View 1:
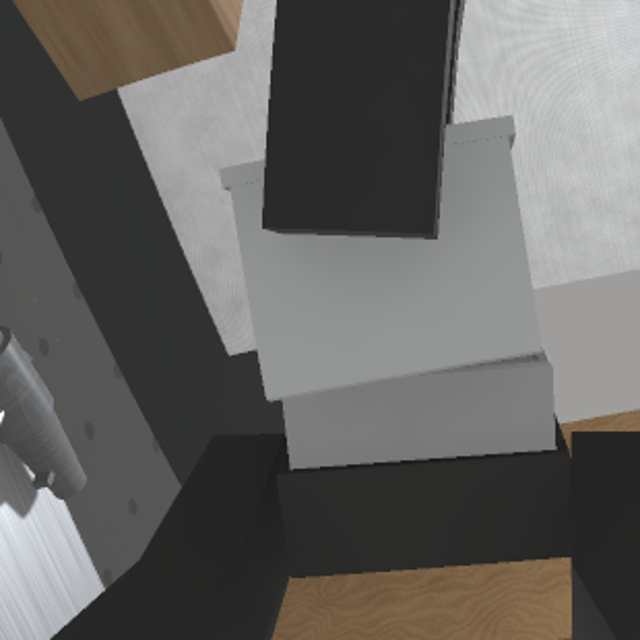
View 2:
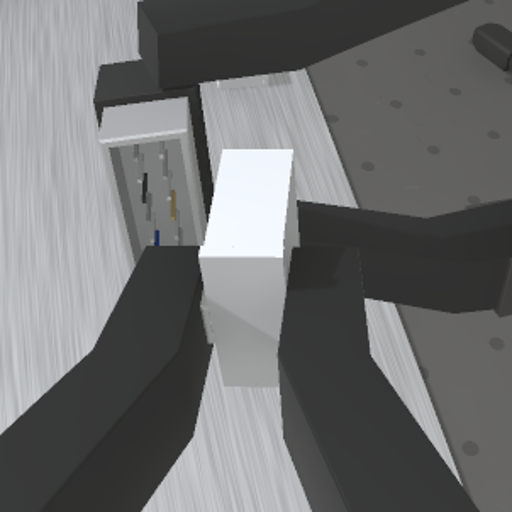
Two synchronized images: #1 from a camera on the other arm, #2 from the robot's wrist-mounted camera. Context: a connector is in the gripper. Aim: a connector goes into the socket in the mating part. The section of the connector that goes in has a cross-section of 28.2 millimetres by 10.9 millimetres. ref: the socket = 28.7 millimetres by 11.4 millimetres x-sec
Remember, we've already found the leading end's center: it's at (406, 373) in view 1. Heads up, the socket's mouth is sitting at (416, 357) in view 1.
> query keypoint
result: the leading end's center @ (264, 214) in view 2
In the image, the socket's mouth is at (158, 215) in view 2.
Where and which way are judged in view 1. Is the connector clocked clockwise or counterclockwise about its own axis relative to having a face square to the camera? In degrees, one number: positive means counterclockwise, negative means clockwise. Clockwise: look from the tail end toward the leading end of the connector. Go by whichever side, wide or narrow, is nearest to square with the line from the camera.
-4

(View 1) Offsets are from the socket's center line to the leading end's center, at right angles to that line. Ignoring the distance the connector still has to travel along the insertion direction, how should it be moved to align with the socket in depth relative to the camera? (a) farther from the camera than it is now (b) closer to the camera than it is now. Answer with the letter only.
a

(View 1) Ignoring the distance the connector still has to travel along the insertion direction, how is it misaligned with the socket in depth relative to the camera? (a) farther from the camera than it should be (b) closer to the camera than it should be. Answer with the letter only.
b

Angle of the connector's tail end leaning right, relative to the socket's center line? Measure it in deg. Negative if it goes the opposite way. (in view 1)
-6

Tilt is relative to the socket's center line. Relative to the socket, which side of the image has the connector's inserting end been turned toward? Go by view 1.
Right

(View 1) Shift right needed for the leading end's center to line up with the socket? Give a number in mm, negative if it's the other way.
1.2

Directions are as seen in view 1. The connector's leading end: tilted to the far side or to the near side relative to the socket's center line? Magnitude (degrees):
Near side, 10 degrees

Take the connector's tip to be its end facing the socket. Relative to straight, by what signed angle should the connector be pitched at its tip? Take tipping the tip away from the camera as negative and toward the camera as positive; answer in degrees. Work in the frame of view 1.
-10°

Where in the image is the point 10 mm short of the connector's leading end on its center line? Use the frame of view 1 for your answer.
(390, 278)

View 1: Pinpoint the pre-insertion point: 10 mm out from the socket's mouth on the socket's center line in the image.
(411, 275)

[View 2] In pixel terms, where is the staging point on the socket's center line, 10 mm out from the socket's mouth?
(157, 253)

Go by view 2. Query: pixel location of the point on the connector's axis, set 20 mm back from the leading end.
(252, 306)

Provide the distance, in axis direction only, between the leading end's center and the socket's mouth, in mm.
2.5 mm

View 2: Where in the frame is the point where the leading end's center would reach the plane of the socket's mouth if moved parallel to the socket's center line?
(263, 205)

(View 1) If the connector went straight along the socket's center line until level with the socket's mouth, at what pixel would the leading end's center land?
(408, 396)
